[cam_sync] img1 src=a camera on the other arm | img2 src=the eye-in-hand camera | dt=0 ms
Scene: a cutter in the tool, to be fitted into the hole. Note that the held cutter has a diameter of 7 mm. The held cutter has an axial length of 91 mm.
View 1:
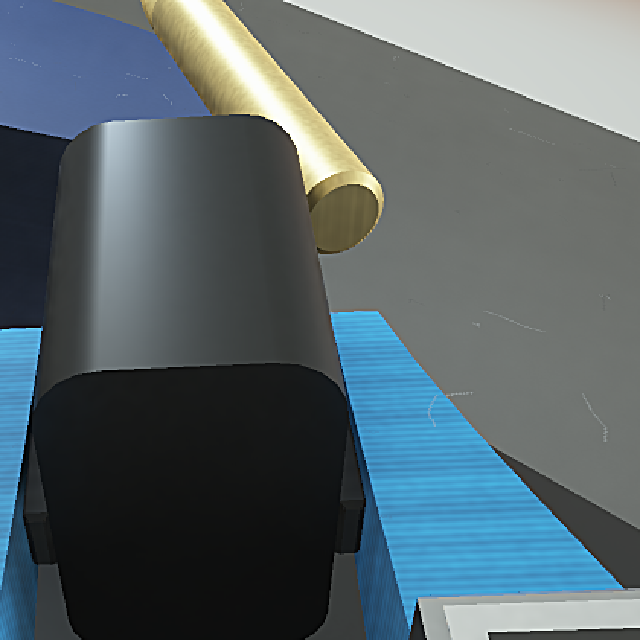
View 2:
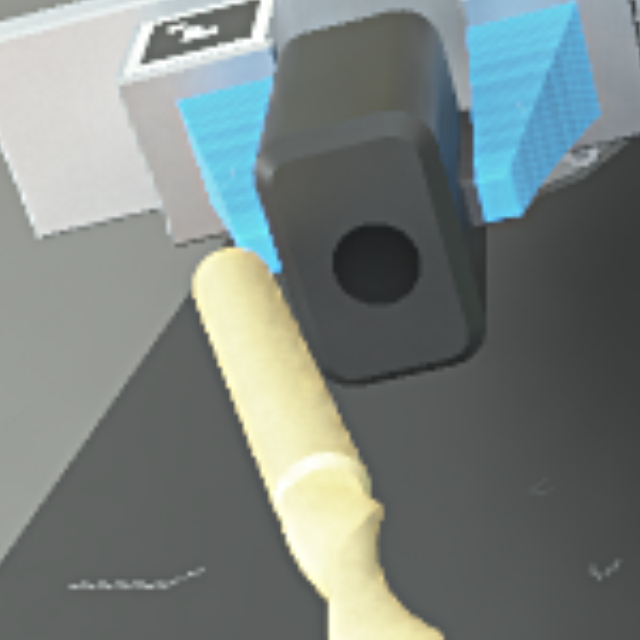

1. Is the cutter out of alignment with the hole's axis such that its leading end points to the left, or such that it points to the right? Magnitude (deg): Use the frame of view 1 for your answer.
right, 15°
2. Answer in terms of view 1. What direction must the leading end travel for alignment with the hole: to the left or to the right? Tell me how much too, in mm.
left, 12.6 mm
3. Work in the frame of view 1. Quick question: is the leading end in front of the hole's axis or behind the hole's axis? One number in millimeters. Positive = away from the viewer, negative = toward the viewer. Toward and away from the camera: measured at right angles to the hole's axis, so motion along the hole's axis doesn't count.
-0.5
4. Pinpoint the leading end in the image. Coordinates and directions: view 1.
(343, 218)
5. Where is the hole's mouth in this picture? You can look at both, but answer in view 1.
(177, 263)
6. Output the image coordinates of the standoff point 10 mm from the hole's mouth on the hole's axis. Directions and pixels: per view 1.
(174, 192)
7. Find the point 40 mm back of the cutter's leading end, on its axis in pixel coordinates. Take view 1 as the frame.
(186, 15)
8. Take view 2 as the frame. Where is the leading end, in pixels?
(232, 283)
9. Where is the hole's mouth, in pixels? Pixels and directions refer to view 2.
(376, 264)
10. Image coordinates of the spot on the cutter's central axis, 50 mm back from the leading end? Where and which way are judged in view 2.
(352, 565)
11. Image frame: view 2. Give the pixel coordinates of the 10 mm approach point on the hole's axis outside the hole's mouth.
(371, 317)
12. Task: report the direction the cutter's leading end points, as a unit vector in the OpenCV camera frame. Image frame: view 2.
[-0.25, -0.55, 0.80]
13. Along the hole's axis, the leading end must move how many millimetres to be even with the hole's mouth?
1.6 mm
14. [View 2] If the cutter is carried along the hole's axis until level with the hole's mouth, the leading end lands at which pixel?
(234, 275)
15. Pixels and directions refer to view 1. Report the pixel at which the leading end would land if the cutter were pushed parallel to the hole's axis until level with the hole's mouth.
(346, 230)
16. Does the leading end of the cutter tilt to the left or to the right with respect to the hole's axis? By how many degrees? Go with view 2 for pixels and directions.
left, 14°
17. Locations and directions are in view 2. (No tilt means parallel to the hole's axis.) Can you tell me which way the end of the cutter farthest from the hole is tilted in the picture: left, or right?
Right
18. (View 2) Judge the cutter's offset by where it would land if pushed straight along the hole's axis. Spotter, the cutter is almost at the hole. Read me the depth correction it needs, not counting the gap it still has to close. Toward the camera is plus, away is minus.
+3.3 mm
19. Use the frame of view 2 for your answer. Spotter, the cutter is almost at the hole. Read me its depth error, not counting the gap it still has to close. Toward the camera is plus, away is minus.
-3.3 mm
